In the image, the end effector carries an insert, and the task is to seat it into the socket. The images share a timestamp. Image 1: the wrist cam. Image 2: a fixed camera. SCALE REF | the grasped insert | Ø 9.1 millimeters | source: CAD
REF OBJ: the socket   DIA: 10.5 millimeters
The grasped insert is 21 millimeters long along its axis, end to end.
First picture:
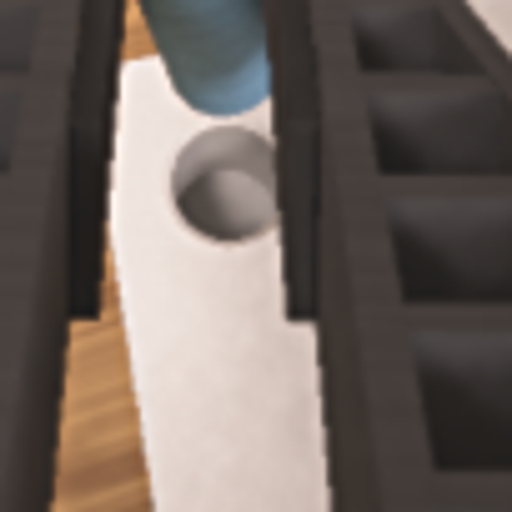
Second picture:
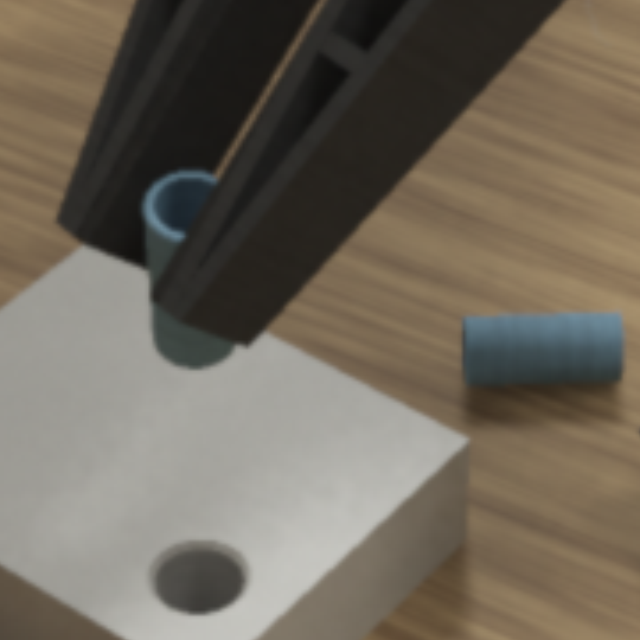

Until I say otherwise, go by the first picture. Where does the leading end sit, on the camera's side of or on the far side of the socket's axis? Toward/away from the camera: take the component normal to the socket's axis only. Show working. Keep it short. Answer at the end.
The first picture: leading end at [225, 60], socket at [227, 179]
The second picture: leading end at [195, 334], socket at [199, 577]
Let g be the gap along the axis, d the offset away from the first picture's camera, and s the offset to the right in the first picture
s ≈ -0.7 mm
In the first picture it looks 8.6 mm out along the axis: 0.27 g + 0.96 d + 0.01 s = 8.6
In the second picture it looks 25.4 mm out along the axis: 0.69 g - 0.39 d + 0.61 s = 25.4
Solving: g = 36.7 mm, d = -1.3 mm
Answer: camera's side

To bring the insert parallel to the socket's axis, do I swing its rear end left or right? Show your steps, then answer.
Leading end at [225, 60]
10 mm back along its center line: [204, 1]
If it were straight, that would be at [227, 13]
The difference has a component of 23.8 px left
At about 13.72 px/mm, that's 23.8 / 13.72 = 1.7 mm
Its rear end leans asin(1.7 / 10) = 10° that way, so its leading end points right
Answer: right

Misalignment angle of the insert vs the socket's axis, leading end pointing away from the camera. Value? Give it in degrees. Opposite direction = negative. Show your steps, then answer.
Leading end at [225, 60]
10 mm back along its center line: [204, 1]
If it were straight, that would be at [227, 13]
The difference has a component of 11.4 px away from the camera
At about 13.34 px/mm, that's 11.4 / 13.34 = 0.9 mm
Its rear end leans asin(0.9 / 10) = 5° that way, so its leading end points towards the camera
Answer: -5
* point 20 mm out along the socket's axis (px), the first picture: [232, 110]
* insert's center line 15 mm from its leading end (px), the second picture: [191, 242]
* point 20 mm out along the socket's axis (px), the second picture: [188, 451]
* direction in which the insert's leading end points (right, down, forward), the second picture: [-0.04, 0.48, 0.88]
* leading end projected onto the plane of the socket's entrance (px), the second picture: [213, 574]
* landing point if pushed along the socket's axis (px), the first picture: [218, 196]
